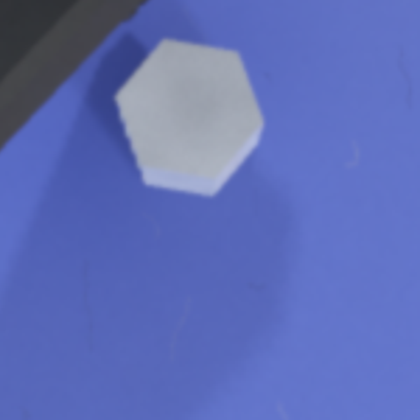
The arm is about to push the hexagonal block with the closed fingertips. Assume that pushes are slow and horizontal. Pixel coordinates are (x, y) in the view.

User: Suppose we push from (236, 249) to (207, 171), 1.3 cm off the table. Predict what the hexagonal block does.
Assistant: It slides along with almost no turn.
